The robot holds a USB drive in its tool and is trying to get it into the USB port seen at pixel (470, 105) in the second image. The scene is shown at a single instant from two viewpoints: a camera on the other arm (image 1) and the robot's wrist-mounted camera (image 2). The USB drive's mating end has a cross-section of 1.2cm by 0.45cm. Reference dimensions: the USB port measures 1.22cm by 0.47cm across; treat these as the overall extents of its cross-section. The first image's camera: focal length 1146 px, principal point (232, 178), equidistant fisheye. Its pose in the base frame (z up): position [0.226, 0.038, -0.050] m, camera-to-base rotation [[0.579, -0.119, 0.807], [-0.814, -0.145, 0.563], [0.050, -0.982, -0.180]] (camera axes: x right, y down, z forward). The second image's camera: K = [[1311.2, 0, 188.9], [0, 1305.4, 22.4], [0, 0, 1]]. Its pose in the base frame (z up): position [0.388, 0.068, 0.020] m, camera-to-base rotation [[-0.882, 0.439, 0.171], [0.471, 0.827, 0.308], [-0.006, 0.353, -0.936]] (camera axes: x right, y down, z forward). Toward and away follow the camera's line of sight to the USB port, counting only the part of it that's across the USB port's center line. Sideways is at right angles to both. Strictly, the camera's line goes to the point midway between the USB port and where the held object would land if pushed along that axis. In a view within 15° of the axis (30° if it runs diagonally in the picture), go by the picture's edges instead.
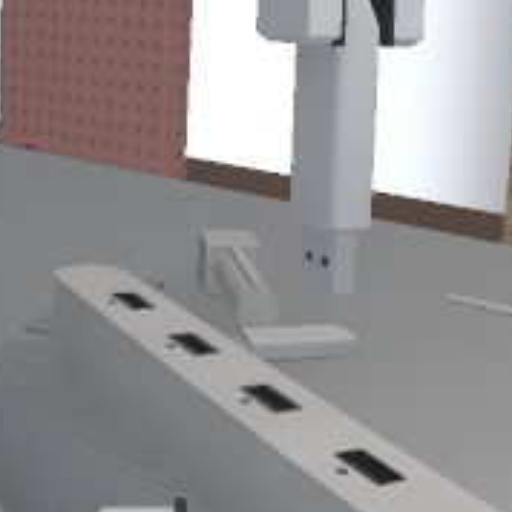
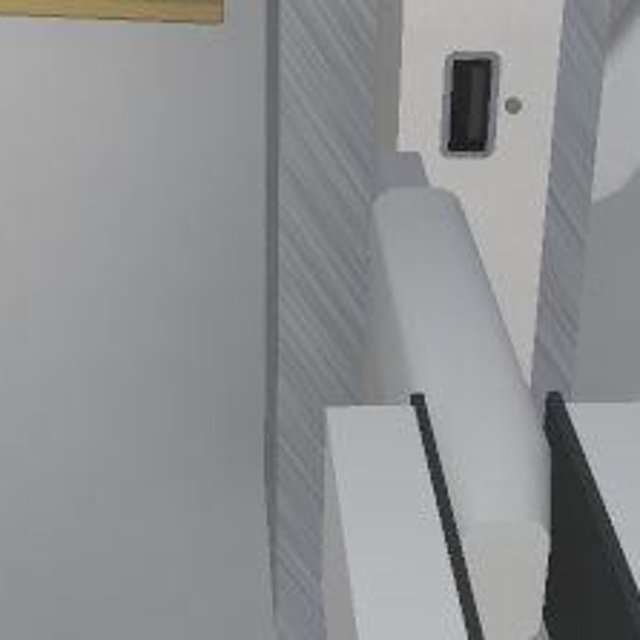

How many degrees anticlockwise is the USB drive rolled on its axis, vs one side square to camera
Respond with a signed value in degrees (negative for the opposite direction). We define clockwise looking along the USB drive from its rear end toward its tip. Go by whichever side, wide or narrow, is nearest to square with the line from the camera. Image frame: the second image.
-15
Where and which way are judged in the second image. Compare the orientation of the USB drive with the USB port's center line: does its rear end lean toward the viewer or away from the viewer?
away
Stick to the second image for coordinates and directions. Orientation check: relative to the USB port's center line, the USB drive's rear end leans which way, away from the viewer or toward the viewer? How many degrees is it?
away, 2°
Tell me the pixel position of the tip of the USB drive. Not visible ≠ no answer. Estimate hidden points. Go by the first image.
(325, 288)
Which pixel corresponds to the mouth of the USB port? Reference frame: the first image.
(270, 398)
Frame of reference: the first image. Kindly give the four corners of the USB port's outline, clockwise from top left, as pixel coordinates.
(242, 388), (265, 385), (298, 408), (275, 411)
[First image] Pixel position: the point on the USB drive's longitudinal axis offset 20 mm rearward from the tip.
(330, 179)
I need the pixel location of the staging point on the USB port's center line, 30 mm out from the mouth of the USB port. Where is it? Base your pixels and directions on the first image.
(280, 236)
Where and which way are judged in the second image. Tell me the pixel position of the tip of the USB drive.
(395, 198)
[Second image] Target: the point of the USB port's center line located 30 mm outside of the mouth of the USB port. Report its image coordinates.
(528, 229)
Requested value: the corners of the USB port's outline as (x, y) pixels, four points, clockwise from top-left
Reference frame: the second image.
(453, 59), (492, 58), (486, 150), (447, 151)
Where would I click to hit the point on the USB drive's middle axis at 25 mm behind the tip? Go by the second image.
(434, 339)
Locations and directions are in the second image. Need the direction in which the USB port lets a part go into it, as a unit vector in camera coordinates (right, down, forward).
[0.01, -0.35, 0.94]
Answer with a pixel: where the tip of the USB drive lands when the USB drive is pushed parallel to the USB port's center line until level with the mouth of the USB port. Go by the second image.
(373, 124)
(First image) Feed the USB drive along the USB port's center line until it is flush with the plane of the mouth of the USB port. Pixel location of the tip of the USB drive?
(318, 385)
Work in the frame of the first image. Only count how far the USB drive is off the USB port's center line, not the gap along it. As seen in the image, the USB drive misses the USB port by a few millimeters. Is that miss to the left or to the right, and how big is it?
To the right, 8.6 mm
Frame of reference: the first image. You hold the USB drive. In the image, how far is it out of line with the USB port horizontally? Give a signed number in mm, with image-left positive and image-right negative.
-8.6 mm
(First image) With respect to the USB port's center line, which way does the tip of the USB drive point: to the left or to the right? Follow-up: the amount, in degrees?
right, 1°
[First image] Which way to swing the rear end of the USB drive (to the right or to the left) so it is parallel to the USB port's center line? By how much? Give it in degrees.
right, 1°
